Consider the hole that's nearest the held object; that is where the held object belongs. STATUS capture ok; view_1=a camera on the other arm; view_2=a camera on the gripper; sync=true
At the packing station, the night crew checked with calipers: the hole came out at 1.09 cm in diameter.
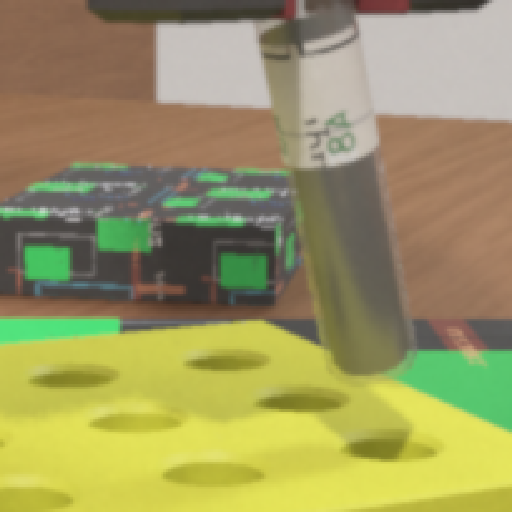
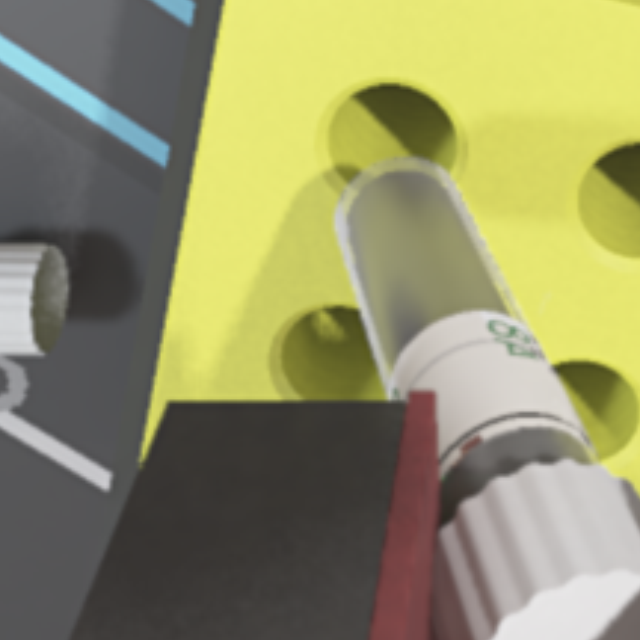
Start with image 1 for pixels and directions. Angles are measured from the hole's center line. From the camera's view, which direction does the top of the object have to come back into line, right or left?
Right
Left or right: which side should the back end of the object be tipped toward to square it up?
Right
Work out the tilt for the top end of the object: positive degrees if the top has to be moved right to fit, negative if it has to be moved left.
+12°
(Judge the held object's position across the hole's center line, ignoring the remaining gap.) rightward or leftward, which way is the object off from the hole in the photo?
leftward
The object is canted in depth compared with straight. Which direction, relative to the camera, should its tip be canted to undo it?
Toward the camera
